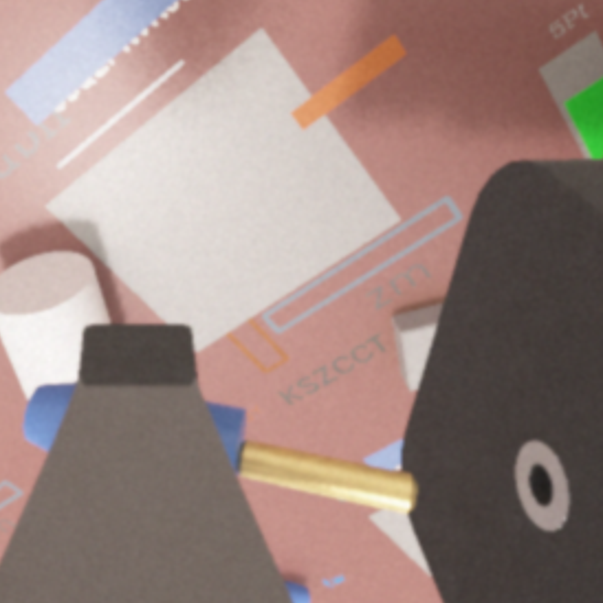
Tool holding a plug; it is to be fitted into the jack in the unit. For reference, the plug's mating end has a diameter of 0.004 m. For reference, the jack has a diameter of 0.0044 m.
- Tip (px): (413, 494)
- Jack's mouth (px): (540, 485)
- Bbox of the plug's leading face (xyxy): [410, 480, 416, 508]
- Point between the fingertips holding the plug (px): (137, 400)
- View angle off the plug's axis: 80 deg
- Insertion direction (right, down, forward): [1.00, 0.00, 0.01]
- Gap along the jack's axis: 13.6 mm
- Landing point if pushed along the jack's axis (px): (546, 493)
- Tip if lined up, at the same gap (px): (410, 485)
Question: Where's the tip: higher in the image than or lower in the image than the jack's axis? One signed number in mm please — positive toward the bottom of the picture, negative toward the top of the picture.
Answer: 0.9
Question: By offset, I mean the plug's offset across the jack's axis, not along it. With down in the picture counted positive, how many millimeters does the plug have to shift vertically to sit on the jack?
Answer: -0.9 mm
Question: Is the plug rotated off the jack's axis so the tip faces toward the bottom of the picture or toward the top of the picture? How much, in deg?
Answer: Down, 13 deg
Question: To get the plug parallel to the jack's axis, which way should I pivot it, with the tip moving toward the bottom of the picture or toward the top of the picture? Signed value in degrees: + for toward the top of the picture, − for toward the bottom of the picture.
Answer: 13
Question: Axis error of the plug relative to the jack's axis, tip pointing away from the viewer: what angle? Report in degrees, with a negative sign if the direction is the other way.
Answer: -12
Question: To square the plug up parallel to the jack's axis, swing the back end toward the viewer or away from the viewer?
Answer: Toward
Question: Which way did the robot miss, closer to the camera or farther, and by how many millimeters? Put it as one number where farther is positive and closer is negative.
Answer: -0.7 mm
